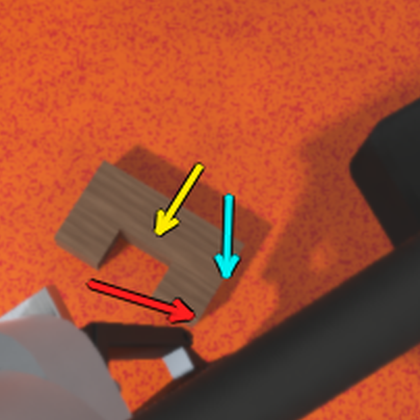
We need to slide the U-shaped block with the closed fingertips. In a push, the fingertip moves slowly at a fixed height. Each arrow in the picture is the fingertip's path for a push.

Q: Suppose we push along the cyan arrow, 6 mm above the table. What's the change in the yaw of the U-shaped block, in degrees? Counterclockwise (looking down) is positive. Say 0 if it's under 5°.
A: -27

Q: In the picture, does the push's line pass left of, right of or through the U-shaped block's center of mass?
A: Right of it

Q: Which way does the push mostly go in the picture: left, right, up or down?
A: down

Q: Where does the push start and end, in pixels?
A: From [228, 197] to [226, 274]
